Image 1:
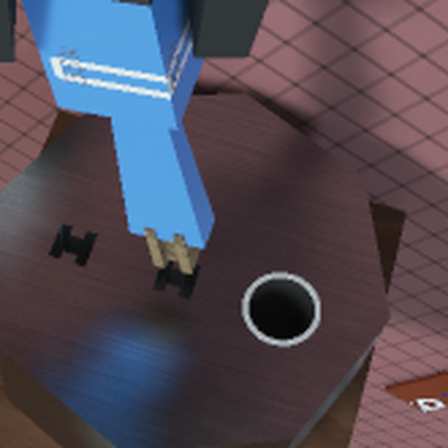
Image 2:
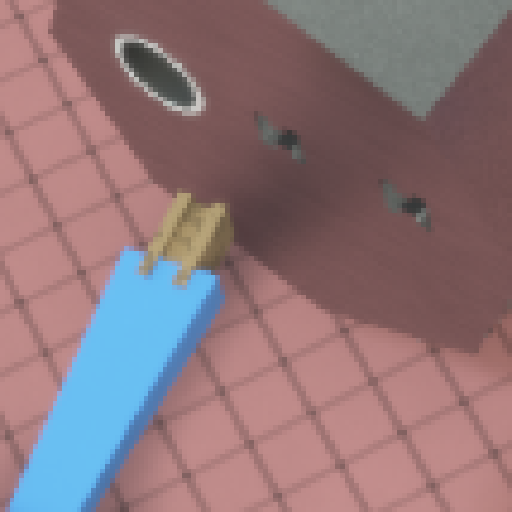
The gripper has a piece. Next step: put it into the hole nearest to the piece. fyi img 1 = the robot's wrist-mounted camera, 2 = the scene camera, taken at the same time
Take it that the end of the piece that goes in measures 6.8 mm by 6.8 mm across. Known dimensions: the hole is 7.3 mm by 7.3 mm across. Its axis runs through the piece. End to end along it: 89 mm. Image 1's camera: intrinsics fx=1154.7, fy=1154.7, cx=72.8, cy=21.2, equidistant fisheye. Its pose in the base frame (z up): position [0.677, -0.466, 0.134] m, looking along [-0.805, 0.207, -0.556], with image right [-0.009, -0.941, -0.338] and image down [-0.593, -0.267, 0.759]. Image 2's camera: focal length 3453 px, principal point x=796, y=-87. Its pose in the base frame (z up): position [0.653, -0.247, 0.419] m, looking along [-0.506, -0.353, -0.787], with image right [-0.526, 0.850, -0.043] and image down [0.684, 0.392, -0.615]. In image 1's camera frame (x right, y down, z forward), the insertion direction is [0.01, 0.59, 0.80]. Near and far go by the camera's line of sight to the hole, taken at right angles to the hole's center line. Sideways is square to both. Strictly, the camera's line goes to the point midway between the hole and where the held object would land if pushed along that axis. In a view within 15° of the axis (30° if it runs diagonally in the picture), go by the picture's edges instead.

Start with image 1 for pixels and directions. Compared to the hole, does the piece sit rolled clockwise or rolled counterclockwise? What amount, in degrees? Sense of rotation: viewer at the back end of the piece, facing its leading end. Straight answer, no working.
1° clockwise

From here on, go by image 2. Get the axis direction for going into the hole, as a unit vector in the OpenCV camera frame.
[0.53, -0.68, 0.51]

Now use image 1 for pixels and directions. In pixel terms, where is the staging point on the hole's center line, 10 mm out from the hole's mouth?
x=180, y=254

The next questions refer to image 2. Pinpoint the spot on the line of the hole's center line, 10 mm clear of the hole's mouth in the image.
x=234, y=194

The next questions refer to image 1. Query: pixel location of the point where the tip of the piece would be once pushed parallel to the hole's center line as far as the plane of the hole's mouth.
x=173, y=287

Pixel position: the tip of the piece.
x=179, y=254

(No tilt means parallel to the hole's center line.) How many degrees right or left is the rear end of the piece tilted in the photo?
12° left.

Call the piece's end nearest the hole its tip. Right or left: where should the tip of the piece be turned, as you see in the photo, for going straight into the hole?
left

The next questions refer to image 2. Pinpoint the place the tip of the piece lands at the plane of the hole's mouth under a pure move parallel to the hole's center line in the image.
x=277, y=128

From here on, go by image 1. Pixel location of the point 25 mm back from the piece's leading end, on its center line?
x=159, y=176

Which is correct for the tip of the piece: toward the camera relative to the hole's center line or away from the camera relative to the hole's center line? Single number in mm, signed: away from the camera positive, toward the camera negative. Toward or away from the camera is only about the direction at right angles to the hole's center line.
-2

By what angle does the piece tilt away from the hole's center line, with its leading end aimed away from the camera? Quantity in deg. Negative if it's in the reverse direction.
-3

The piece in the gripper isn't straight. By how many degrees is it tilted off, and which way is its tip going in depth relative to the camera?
3°, tip toward the camera

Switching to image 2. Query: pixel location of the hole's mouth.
x=280, y=138

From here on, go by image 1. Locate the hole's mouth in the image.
x=176, y=277

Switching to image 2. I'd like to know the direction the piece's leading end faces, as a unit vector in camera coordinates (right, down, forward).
[0.34, -0.76, 0.55]

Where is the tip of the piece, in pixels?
x=207, y=211

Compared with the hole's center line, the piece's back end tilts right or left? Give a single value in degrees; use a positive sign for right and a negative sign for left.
11

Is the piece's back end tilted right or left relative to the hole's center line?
Right
